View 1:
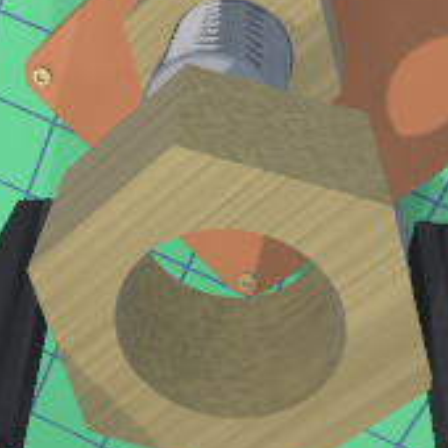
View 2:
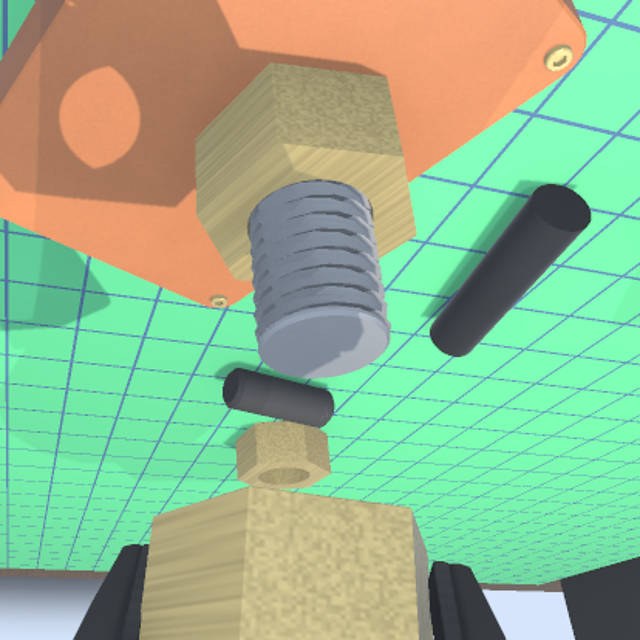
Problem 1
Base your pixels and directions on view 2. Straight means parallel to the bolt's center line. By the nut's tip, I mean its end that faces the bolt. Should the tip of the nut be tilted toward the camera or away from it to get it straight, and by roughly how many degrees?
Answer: Toward the camera, 2°

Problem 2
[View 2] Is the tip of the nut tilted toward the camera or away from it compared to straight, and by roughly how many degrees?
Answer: Away from the camera, 2°

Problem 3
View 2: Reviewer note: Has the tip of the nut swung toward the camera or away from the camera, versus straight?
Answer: The tip has swung 2° away from the camera.

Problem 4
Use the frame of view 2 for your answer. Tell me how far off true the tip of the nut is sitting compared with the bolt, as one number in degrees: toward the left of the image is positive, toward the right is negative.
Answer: -6°

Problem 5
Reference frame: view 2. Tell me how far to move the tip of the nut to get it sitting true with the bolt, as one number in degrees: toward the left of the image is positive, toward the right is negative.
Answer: 6°

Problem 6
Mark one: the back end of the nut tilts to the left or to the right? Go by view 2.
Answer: left

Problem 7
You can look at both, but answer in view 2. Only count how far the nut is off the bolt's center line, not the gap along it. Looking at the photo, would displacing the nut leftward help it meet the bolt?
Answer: No

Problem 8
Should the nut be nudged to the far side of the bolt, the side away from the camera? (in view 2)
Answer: No
